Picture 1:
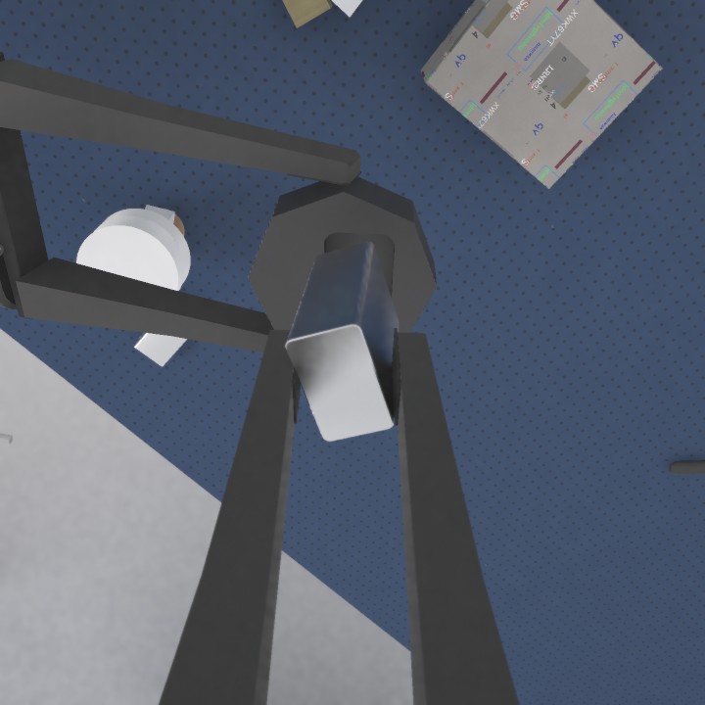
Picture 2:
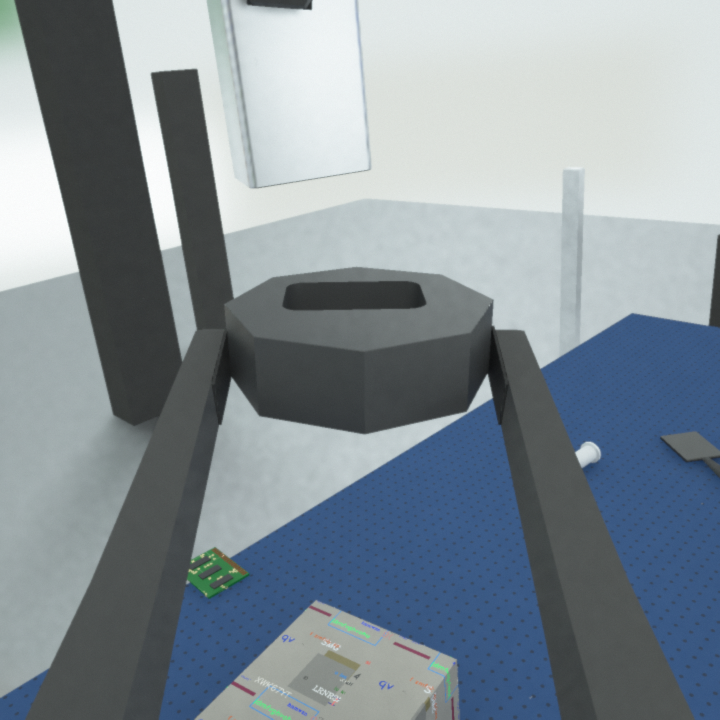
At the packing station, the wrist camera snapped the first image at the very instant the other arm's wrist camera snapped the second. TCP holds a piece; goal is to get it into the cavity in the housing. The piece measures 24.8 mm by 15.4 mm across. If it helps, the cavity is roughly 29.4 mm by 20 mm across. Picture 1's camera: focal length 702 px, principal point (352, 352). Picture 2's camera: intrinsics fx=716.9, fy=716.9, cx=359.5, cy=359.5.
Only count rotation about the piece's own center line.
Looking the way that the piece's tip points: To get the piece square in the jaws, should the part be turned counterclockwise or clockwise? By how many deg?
Clockwise, 19 deg
